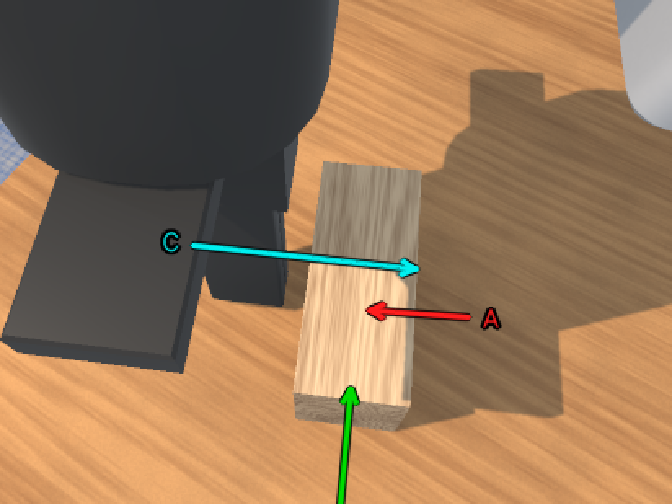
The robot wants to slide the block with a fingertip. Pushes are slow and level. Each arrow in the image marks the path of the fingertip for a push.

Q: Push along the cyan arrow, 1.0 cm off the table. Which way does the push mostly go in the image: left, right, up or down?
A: right

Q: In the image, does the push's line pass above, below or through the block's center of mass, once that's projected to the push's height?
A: Above it

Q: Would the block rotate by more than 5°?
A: Yes.
